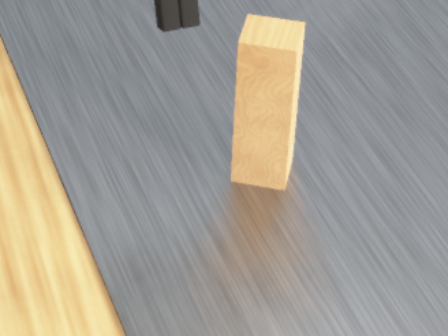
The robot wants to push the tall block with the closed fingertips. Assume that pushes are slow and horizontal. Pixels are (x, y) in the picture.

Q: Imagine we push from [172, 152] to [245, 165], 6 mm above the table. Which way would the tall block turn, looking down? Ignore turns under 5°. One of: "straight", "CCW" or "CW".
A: CCW
